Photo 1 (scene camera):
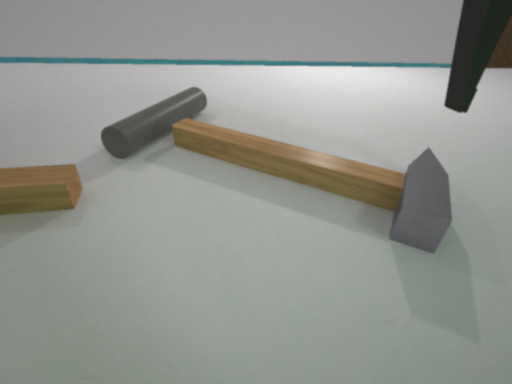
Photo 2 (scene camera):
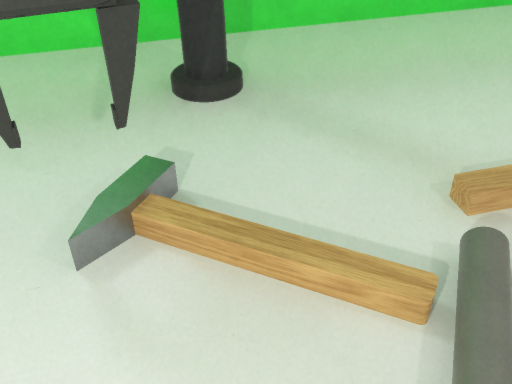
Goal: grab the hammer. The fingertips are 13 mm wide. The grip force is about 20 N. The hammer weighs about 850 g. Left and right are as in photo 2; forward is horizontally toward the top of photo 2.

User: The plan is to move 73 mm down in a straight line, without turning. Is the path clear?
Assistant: No.
